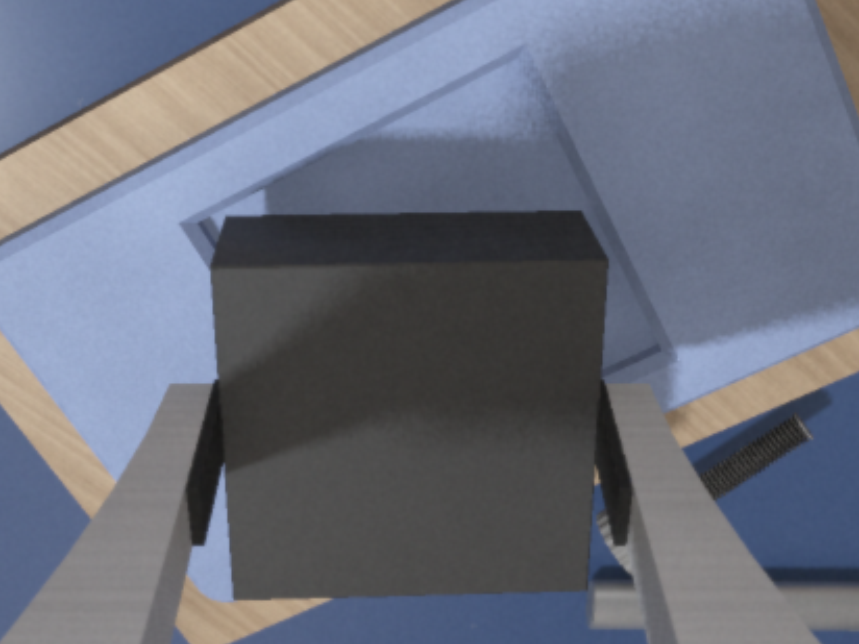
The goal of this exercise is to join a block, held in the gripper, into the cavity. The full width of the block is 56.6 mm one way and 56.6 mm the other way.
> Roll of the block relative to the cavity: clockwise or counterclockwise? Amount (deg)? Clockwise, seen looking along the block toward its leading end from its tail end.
clockwise, 27.7 degrees

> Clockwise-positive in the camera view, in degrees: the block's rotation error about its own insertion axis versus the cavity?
27.7°

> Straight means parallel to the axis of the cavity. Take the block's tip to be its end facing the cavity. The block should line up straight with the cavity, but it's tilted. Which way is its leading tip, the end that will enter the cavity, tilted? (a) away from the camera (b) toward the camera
a

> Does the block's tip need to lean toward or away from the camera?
It needs to lean toward the camera.

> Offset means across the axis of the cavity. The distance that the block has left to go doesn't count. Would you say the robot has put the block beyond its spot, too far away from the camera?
Yes

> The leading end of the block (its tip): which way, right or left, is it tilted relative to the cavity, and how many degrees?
Left, 1.7°

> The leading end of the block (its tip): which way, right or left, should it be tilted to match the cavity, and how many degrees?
Right, 1.7°

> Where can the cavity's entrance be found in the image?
[436, 293]

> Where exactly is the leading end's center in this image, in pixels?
[404, 373]

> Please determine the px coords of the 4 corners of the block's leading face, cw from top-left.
[225, 215], [580, 209], [564, 513], [245, 521]

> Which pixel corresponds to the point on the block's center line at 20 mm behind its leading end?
[410, 428]

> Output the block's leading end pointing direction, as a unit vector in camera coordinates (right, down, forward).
[-0.04, -0.39, 0.92]

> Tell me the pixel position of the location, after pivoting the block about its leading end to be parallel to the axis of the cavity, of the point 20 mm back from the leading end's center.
[406, 436]

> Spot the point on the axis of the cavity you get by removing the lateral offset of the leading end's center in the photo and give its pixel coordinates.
[437, 307]

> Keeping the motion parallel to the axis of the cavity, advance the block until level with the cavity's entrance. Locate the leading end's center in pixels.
[404, 358]
